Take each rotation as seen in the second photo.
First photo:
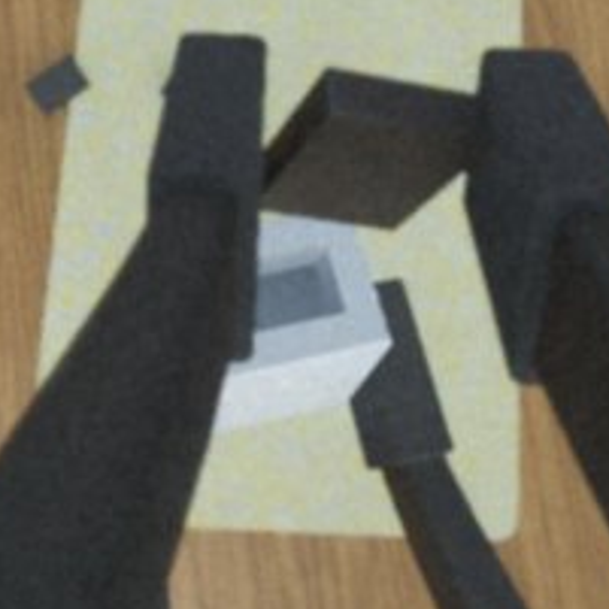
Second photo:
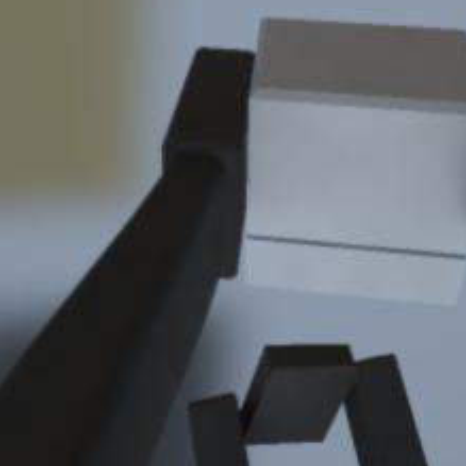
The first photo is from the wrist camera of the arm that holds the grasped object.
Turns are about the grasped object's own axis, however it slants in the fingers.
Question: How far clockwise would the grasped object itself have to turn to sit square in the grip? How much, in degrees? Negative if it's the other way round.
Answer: -2
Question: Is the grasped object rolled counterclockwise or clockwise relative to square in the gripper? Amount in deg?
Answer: clockwise, 2°
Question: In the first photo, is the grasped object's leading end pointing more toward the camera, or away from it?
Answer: away
